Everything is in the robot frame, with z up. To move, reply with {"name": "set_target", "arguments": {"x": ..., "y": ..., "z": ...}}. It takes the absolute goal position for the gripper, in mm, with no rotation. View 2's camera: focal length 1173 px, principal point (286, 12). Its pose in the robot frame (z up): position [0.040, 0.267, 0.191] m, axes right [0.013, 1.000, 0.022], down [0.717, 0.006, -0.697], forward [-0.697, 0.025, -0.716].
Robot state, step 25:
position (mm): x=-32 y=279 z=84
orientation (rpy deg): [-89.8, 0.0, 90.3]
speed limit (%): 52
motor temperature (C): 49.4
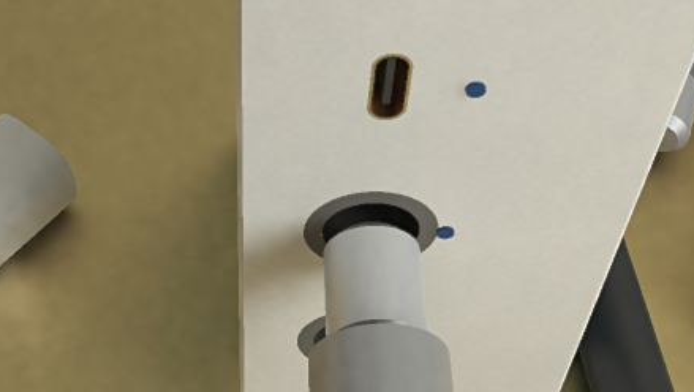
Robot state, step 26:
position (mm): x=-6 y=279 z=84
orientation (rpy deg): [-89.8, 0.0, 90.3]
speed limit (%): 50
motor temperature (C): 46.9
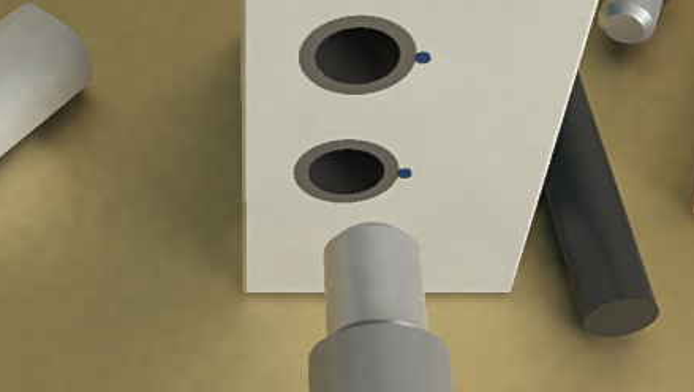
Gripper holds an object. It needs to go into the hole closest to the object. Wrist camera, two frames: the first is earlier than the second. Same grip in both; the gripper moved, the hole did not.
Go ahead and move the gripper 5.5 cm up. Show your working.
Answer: Now at x=-6 y=279 z=84
Move by x=0 y=0 z=55
x: -6 + 0 = -6
y: 279 + 0 = 279
z: 84 + 55 = 139
Answer: {"name": "set_target", "arguments": {"x": -6, "y": 279, "z": 139}}
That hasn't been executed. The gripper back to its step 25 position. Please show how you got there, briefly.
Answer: Now at x=-6 y=279 z=84
Move by x=-26 y=0 z=0
x: -6 - 26 = -32
y: 279 + 0 = 279
z: 84 + 0 = 84
Answer: {"name": "set_target", "arguments": {"x": -32, "y": 279, "z": 84}}
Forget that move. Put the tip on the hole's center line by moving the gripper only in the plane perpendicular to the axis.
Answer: {"name": "set_target", "arguments": {"x": -6, "y": 279, "z": 84}}
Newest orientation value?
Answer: [-89.8, 0.0, 90.3]
